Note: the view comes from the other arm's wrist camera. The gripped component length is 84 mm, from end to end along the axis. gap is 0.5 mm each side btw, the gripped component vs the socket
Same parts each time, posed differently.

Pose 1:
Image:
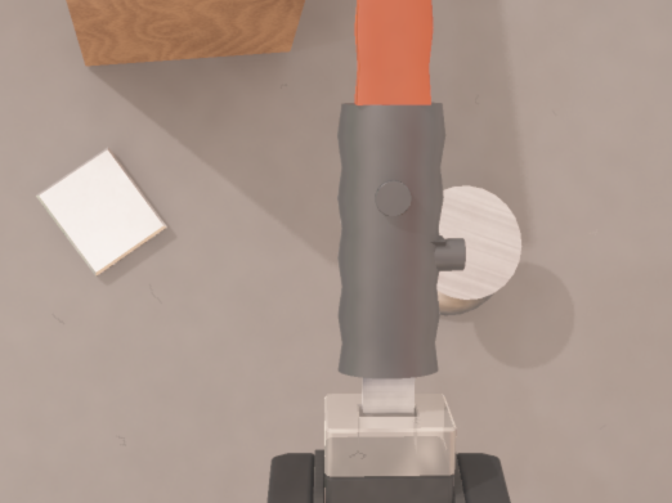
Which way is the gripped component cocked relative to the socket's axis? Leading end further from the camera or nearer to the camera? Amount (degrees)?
0°

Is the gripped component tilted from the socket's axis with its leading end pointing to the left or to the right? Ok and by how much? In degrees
0°

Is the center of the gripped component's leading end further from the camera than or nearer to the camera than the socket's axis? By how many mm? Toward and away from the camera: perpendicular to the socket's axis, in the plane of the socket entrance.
0 mm

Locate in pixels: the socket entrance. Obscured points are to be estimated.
(387, 410)

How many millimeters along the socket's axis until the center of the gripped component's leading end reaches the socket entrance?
0 mm

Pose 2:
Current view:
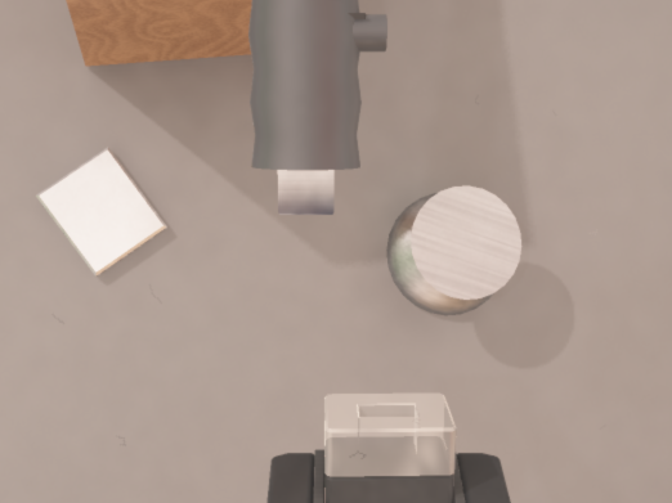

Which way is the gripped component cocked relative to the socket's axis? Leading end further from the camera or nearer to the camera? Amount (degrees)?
0°

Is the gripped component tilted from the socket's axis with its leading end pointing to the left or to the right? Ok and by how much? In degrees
0°

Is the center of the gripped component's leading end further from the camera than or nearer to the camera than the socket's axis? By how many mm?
2 mm nearer

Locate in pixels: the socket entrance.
(387, 410)

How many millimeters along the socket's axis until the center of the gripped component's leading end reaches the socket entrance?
29 mm

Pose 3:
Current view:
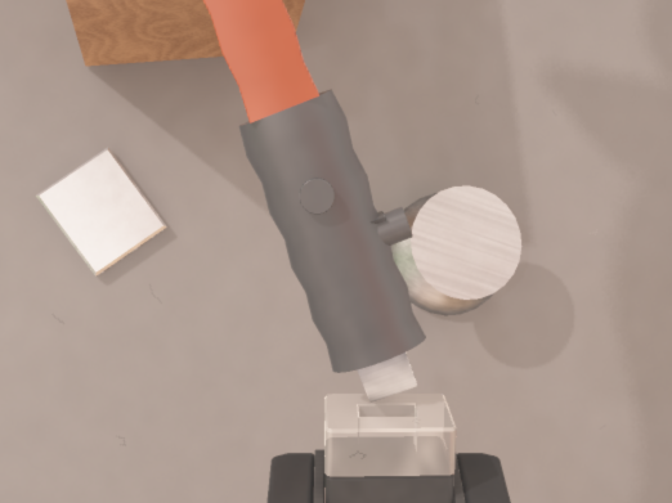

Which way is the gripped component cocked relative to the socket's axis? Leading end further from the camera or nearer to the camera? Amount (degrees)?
2° further

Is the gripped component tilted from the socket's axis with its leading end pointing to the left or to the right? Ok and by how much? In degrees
20° right

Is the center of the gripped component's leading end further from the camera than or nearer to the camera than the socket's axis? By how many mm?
2 mm further

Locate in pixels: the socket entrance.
(387, 410)

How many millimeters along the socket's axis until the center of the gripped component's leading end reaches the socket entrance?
2 mm

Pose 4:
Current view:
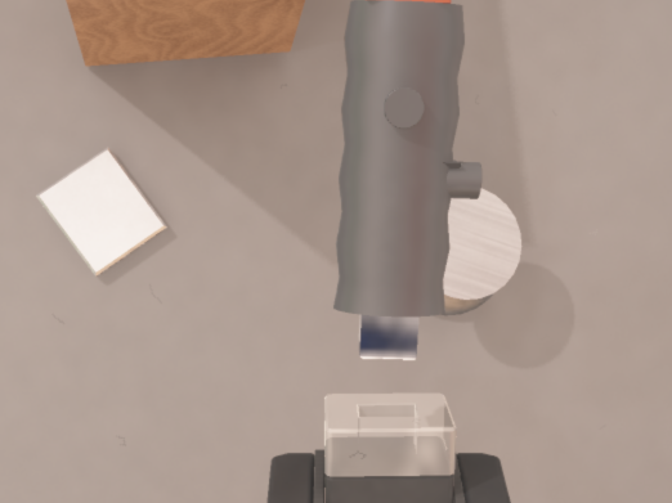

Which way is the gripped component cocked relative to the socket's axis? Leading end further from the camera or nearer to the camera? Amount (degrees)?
2° nearer

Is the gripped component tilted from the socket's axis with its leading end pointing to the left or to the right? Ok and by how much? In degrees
2° left

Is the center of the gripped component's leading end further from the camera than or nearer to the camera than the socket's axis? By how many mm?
11 mm nearer

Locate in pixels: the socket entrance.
(387, 410)

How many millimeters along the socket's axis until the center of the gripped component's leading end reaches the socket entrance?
12 mm

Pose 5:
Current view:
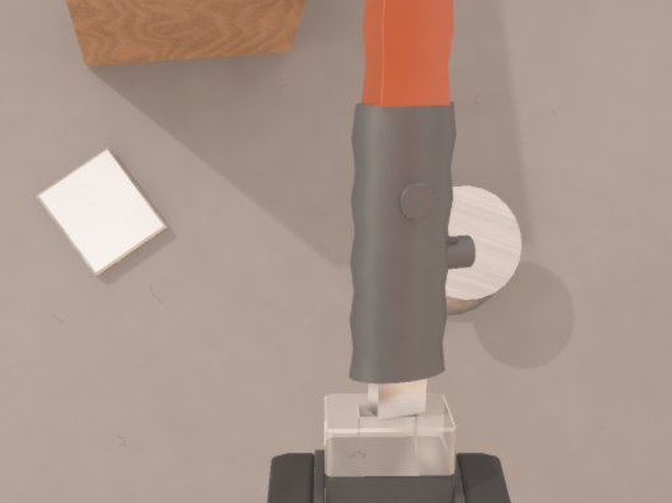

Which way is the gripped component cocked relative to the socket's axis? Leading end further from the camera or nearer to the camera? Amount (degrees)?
2° further

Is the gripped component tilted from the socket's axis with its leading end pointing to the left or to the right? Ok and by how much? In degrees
1° left

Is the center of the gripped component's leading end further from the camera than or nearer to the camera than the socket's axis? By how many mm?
1 mm nearer

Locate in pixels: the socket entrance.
(387, 410)

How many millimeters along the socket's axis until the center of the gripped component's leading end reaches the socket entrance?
0 mm

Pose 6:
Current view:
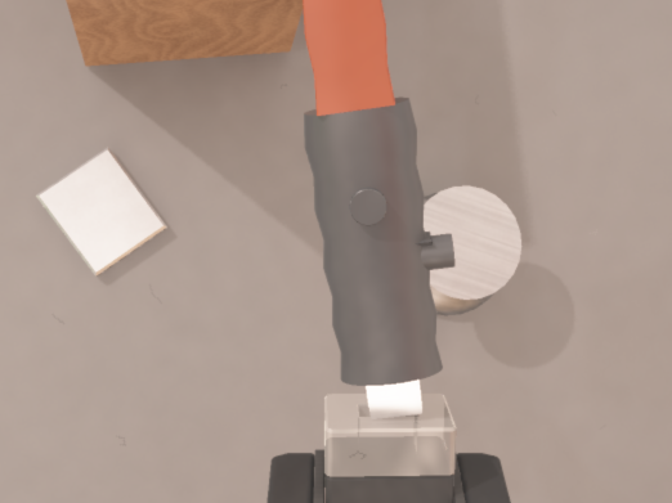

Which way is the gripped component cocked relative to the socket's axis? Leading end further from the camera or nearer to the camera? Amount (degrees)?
6° further

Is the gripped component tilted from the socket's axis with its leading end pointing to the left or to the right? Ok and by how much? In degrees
8° right

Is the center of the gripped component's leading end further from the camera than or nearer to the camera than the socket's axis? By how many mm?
2 mm nearer

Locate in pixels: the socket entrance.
(387, 410)

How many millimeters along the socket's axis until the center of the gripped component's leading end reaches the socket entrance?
1 mm

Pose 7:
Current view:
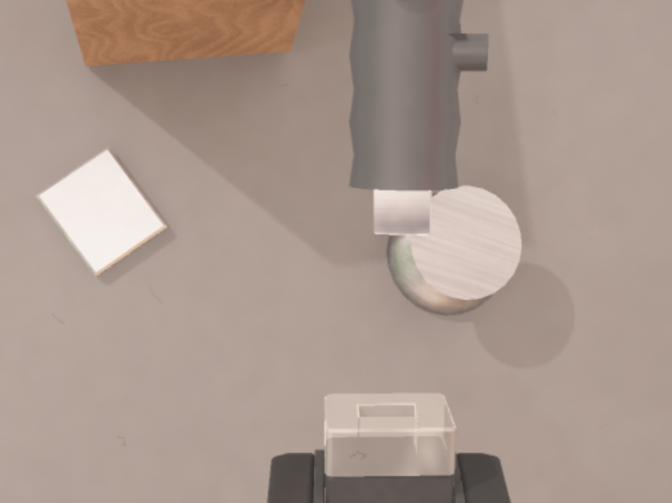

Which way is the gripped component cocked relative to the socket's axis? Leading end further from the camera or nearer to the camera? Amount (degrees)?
0°

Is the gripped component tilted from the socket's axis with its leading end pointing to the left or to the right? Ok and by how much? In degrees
0°

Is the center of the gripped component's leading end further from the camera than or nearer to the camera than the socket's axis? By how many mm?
3 mm nearer

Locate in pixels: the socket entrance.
(387, 410)

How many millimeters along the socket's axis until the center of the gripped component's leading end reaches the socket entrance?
26 mm

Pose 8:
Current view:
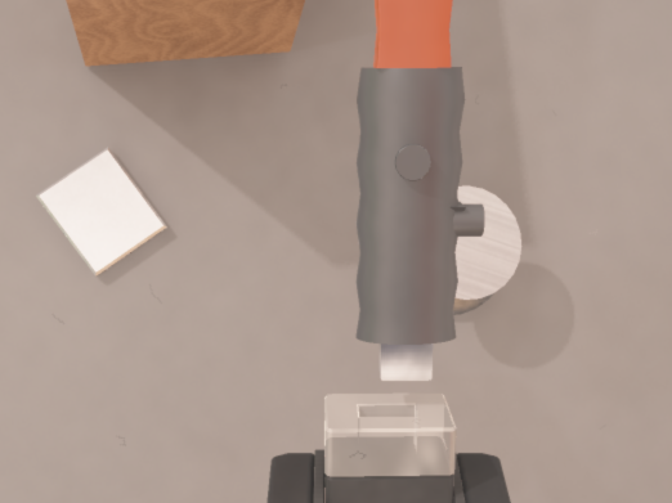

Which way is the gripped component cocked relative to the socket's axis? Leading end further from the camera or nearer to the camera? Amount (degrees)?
0°

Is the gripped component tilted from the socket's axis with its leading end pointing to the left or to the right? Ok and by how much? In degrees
0°

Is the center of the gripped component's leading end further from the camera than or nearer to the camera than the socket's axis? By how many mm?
2 mm further

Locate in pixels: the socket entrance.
(387, 410)

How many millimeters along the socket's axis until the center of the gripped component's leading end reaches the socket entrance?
5 mm
